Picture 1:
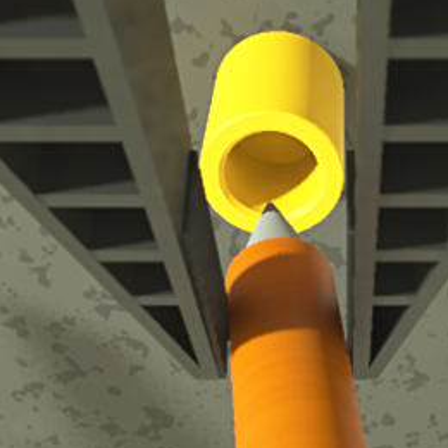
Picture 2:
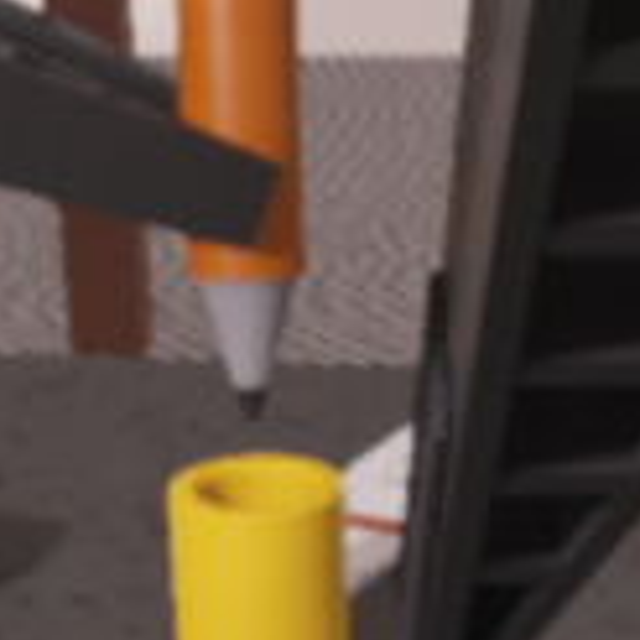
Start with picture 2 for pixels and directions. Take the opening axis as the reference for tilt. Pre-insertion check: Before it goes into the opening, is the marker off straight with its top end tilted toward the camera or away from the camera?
Its top end is tilted 7° away from the camera.
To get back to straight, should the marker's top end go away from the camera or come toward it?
Toward
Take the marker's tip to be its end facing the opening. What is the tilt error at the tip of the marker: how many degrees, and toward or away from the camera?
7° toward the camera
